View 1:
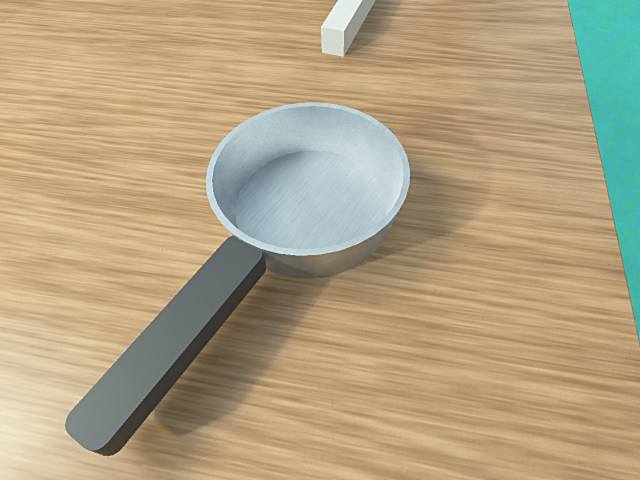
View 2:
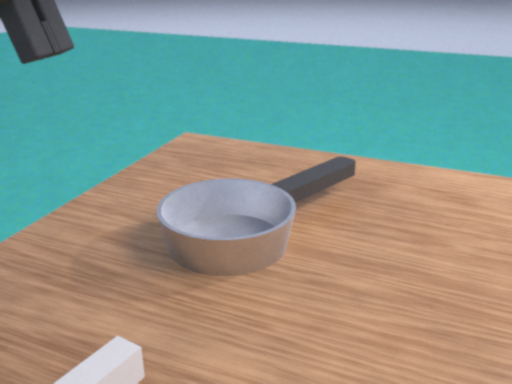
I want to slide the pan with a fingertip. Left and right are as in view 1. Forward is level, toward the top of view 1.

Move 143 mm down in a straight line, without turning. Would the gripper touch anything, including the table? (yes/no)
no
